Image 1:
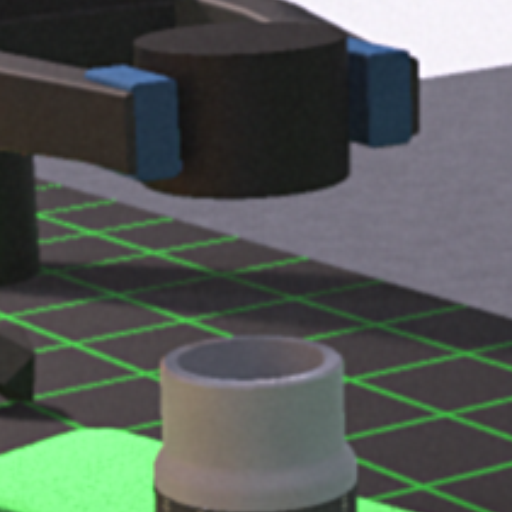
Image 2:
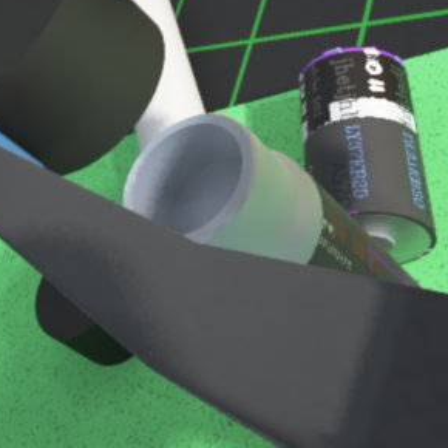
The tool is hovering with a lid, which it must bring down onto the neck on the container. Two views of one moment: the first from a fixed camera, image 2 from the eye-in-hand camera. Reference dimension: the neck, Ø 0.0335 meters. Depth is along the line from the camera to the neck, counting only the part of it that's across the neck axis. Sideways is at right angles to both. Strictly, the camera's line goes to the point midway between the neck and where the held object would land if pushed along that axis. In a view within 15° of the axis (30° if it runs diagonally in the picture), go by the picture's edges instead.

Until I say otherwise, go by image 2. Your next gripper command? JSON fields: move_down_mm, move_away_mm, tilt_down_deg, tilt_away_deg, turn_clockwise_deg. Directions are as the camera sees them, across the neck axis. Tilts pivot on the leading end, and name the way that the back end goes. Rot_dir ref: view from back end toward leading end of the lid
{"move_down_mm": 0.0, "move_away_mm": 0.3, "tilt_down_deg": 0, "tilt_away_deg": 0, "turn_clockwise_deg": 0}
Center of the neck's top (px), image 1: [250, 359]
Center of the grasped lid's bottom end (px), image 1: [244, 177]
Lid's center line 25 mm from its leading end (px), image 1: [240, 41]
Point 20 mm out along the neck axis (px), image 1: [247, 254]
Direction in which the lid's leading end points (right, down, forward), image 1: [0.06, 0.97, 0.22]
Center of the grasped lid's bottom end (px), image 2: [83, 91]
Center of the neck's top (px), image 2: [184, 178]
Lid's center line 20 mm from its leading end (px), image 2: [13, 31]
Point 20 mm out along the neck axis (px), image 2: [127, 129]
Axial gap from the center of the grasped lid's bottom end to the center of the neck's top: 34.2 mm
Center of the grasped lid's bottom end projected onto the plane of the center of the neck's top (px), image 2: [185, 178]
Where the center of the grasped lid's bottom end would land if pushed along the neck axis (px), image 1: [250, 358]
